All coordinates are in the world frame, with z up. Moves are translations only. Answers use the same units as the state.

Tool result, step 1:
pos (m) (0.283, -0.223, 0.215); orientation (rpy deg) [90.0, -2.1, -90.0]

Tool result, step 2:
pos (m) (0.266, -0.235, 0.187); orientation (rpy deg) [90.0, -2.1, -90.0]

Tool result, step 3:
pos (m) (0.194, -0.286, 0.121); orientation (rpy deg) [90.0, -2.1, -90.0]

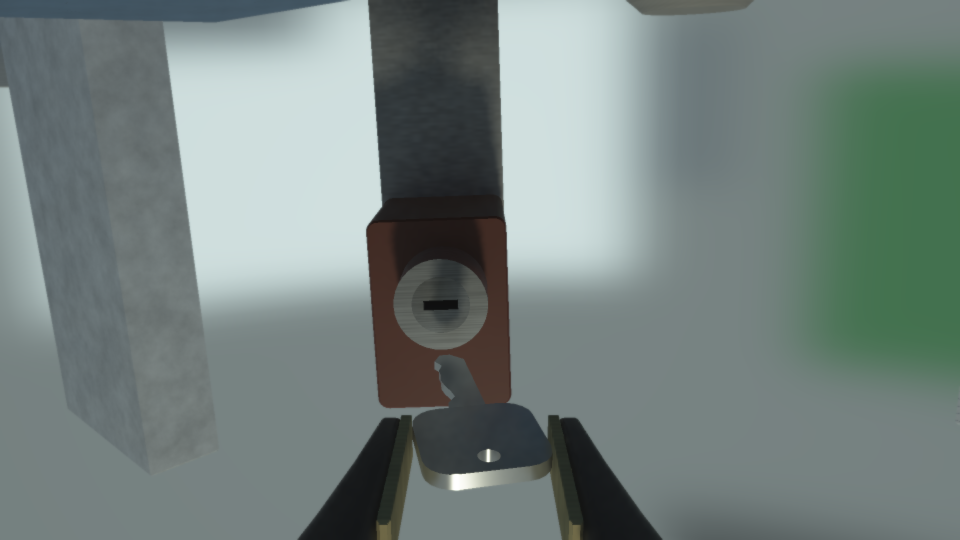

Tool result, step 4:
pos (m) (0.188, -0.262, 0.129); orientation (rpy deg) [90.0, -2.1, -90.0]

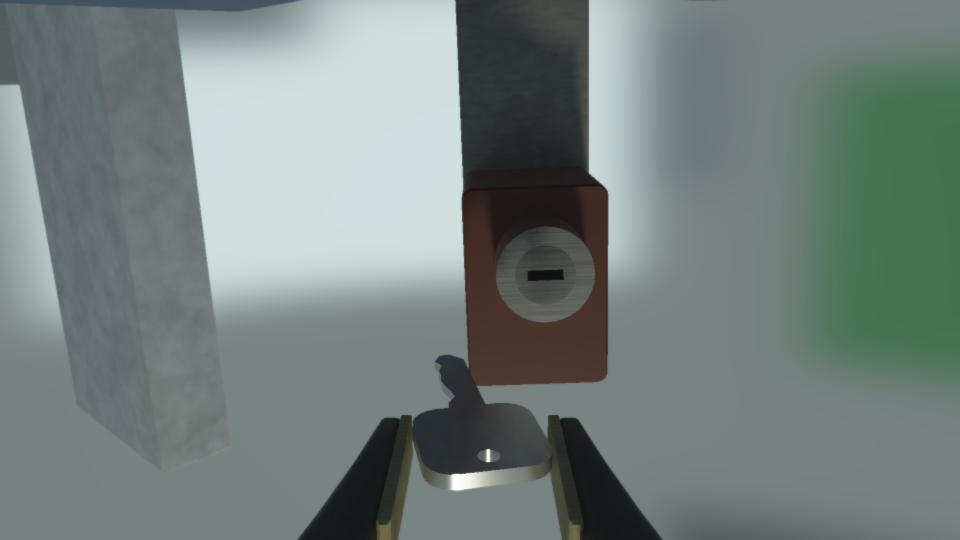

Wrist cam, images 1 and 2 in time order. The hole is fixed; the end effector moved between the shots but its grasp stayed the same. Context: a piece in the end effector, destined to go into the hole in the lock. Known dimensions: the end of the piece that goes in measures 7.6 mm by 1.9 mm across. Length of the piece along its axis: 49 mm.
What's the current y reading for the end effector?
-0.262 m
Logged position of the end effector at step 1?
(0.283, -0.223, 0.215)
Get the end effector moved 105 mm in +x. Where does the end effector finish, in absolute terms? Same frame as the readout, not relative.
(0.293, -0.262, 0.129)
